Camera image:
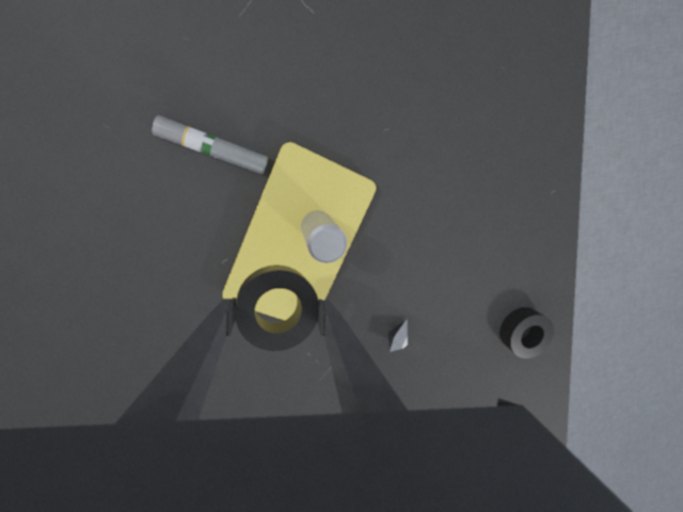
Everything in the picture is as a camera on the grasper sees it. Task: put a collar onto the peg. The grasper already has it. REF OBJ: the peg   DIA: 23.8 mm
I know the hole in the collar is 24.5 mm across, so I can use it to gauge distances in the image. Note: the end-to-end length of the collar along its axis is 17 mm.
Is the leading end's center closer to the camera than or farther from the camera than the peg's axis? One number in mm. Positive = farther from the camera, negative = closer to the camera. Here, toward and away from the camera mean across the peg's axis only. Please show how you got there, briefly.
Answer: Leading end at (275, 302), peg at (327, 245)
Gap along the axis ≈ 5.0 mm
Pushed straight on, it lands at (275, 298)
Its miss has a component of 40.5 px farther from the camera
Scale that way ≈ 1.58 px/mm
Offset = 40.5 / 1.58 = 25.6 mm
=> 25.6

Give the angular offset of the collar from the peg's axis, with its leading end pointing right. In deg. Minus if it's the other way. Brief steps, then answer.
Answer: Leading end at (275, 302)
10 mm back along its center line: (277, 307)
If it were straight, that would be at (276, 309)
The difference has a component of 2.1 px right
At about 1.84 px/mm, that's 2.1 / 1.84 = 1.1 mm
Its tail end leans asin(1.1 / 10) = 6° that way, so its leading end points left
=> -6

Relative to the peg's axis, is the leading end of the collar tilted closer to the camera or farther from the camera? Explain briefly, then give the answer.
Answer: If it were straight, the collar would be seen about 24° from end-on
It's seen about 16° from end-on
Its tail end leans 24 - 16 = 8° closer to the camera, so its leading end points farther from the camera
=> Farther

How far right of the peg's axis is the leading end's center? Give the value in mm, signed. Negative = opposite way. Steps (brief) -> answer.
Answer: Leading end at (275, 302), peg at (327, 245)
Gap along the axis ≈ 5.0 mm
Pushed straight on, it lands at (275, 298)
Its miss has a component of 62.7 px left
Scale that way ≈ 1.7 px/mm
Offset = 62.7 / 1.7 = 36.9 mm
=> -36.9
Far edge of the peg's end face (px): (330, 260)
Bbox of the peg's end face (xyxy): [311, 228, 344, 261]
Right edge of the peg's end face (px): (344, 241)
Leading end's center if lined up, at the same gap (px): (329, 247)
